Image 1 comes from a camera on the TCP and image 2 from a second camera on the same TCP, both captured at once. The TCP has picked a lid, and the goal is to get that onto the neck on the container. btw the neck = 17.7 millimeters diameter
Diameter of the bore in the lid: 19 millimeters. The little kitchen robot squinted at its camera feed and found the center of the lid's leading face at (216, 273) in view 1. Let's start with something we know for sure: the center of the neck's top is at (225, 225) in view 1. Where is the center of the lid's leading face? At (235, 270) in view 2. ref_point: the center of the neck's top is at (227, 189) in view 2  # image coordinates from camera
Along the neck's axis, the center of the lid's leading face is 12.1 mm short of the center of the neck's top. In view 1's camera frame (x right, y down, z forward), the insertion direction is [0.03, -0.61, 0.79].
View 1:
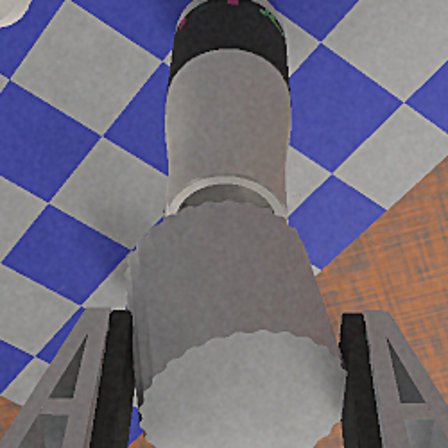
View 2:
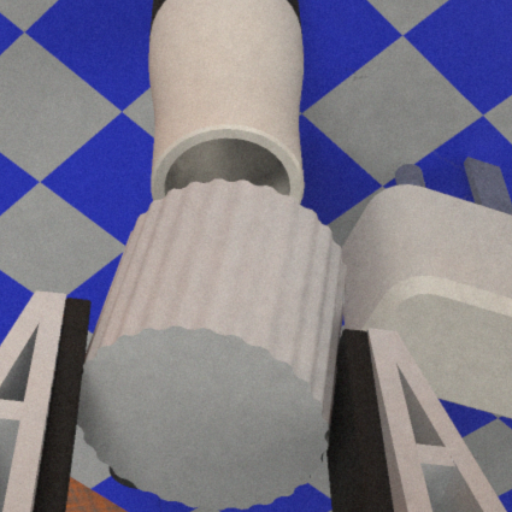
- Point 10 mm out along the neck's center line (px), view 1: (224, 271)
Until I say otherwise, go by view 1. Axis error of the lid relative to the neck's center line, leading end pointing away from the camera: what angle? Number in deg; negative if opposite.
-1
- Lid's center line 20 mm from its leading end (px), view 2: (202, 404)
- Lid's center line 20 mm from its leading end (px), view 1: (242, 389)
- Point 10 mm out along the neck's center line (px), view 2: (227, 246)
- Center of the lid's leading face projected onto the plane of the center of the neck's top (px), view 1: (218, 216)
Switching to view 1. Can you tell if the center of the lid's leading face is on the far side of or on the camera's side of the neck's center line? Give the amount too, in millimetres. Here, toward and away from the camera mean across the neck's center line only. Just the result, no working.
Camera's side, 1.5 mm
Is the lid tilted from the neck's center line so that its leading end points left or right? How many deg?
Left, 10°
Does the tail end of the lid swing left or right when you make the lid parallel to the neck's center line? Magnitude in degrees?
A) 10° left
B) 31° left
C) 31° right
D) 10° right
A
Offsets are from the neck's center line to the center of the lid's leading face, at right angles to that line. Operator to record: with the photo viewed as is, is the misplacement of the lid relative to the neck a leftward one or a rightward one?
Leftward
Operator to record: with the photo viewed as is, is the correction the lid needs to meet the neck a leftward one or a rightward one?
Rightward
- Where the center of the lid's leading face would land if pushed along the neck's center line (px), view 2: (233, 200)
